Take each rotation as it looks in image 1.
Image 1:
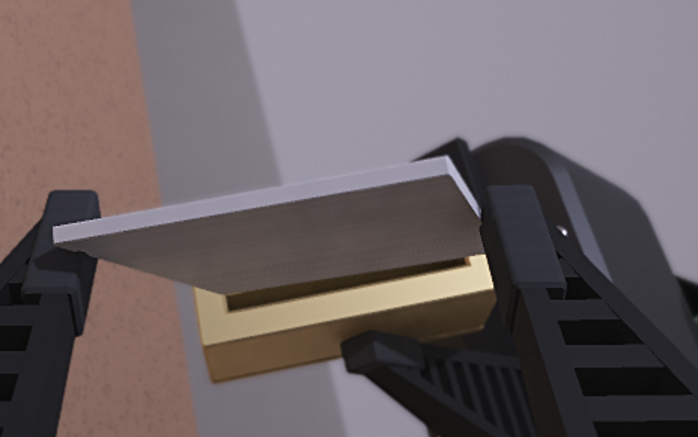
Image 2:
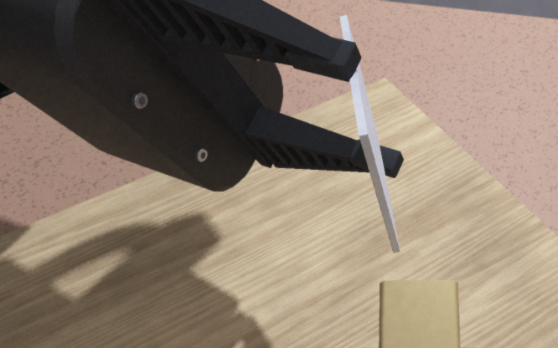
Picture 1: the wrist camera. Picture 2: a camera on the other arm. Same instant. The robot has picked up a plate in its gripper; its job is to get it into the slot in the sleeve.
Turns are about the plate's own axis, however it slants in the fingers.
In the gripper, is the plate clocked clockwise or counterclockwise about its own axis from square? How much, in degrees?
counterclockwise, 6°
